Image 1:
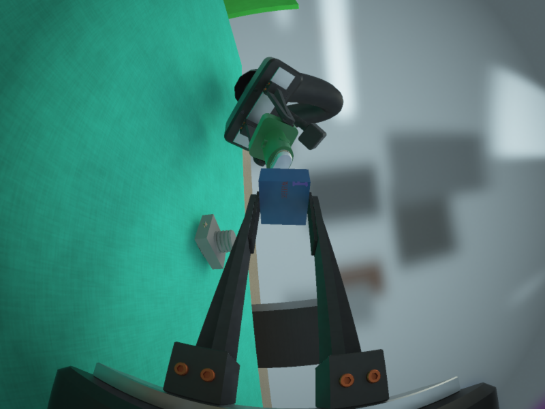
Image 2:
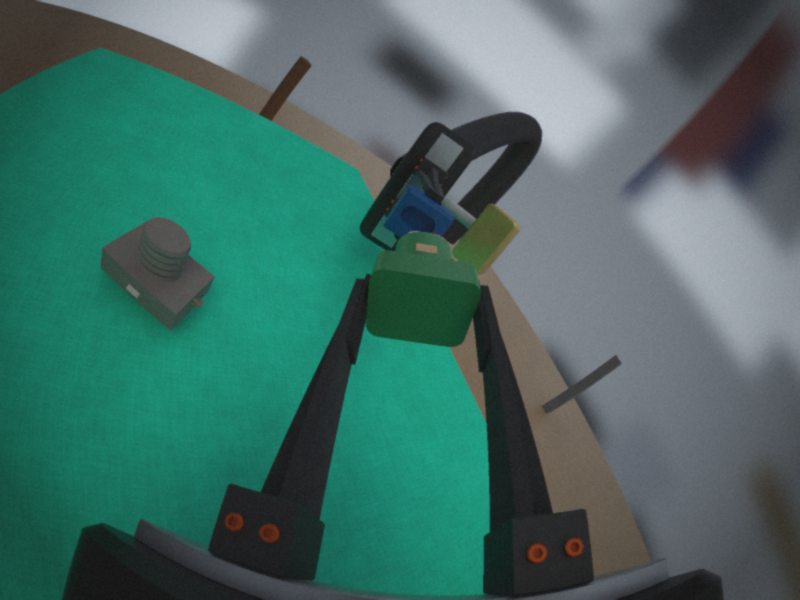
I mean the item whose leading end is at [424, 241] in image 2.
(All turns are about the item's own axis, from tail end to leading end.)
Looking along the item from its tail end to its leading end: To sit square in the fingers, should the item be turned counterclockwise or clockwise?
Counterclockwise
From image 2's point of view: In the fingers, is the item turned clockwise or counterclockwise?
Clockwise
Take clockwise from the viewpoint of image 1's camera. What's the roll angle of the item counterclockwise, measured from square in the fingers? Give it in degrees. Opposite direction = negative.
+7
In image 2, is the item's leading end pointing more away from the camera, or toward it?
Away
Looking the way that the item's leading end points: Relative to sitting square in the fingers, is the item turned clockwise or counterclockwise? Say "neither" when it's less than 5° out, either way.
Clockwise
